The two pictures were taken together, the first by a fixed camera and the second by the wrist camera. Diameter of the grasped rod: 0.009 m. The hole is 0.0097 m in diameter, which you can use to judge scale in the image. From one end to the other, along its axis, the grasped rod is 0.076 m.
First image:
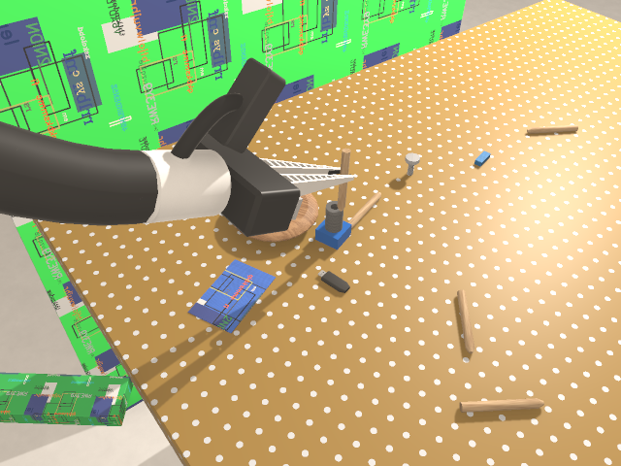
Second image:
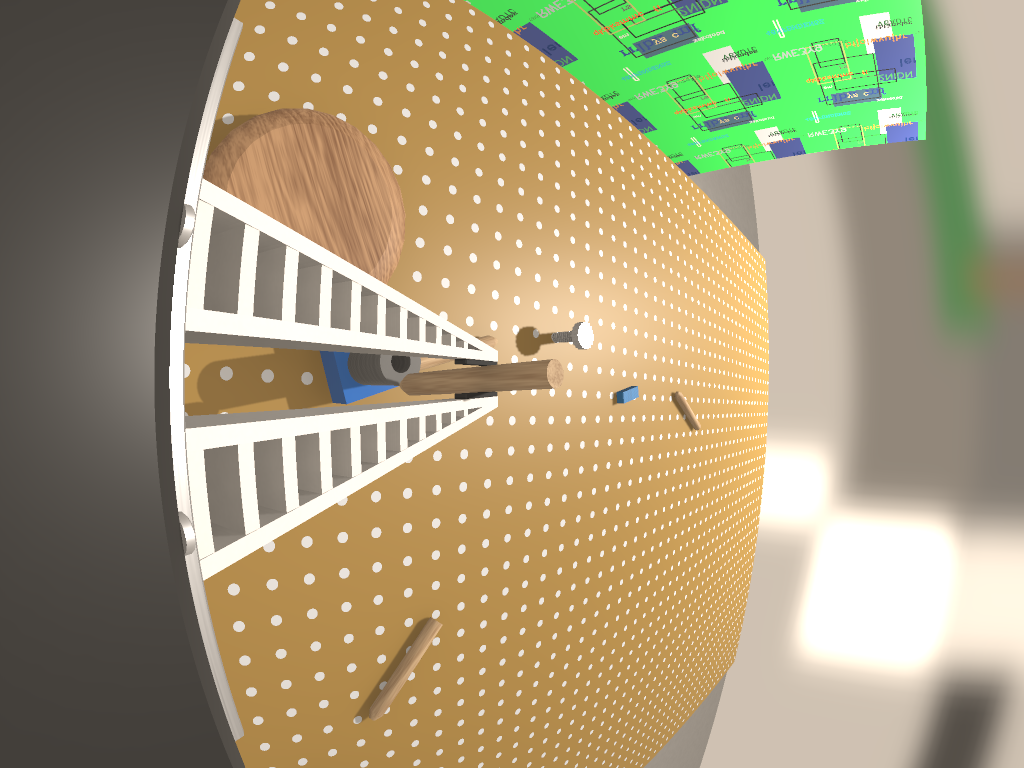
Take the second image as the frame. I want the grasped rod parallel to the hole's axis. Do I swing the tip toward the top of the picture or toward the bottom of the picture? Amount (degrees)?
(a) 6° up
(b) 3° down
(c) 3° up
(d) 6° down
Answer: c
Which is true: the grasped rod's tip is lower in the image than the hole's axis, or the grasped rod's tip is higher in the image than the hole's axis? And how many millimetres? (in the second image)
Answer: lower, 9.9 mm
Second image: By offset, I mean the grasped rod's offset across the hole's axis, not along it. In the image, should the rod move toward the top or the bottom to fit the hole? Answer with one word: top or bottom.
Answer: top
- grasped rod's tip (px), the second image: (403, 385)
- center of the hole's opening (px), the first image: (334, 206)
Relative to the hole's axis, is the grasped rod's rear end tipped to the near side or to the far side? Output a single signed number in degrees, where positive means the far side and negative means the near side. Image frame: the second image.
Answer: 5
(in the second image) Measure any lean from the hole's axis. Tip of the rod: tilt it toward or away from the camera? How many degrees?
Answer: Away, 5°
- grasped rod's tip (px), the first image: (340, 210)
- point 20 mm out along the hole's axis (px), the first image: (335, 193)
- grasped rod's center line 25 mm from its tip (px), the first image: (342, 191)
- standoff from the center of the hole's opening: 1.9 mm
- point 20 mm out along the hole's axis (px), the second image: (428, 360)
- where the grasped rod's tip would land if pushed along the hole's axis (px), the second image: (400, 385)
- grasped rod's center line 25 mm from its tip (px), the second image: (443, 382)
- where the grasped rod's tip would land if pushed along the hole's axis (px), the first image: (340, 211)
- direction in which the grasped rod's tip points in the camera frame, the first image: [-0.04, 0.78, 0.63]
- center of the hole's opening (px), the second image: (401, 361)
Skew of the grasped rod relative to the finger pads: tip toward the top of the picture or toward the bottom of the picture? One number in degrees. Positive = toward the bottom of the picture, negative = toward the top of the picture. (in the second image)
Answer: 3
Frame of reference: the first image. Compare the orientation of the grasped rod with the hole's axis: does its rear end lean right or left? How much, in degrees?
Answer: right, 1°
